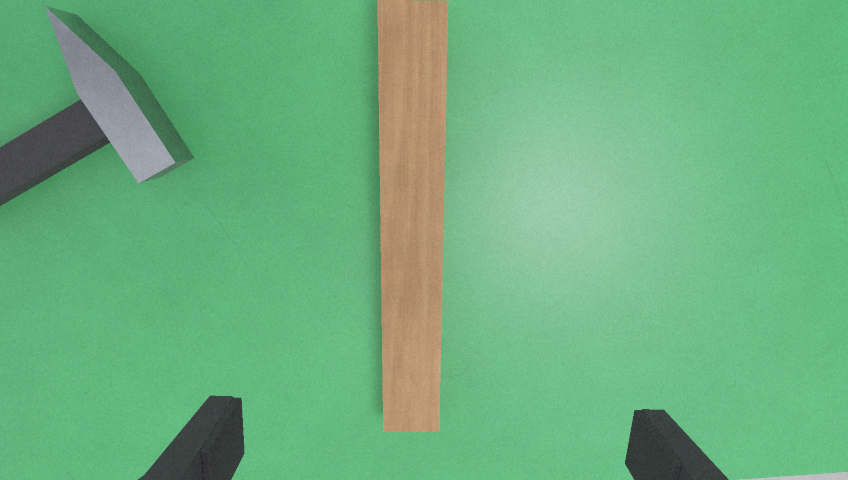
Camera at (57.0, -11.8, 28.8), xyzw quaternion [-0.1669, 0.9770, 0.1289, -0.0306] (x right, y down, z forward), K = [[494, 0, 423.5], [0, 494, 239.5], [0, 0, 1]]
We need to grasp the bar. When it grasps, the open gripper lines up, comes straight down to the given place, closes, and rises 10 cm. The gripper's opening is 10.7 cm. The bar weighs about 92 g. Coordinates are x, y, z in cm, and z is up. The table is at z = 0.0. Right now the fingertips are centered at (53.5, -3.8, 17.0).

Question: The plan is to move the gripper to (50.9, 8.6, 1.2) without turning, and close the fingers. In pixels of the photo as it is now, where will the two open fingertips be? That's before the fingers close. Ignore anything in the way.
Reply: (318, 441) and (482, 445)

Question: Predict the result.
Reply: The fingers miss it, and close on air.

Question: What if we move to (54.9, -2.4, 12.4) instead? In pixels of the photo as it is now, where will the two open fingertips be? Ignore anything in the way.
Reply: (240, 369) and (530, 378)

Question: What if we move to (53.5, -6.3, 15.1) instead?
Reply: (285, 317) and (637, 330)
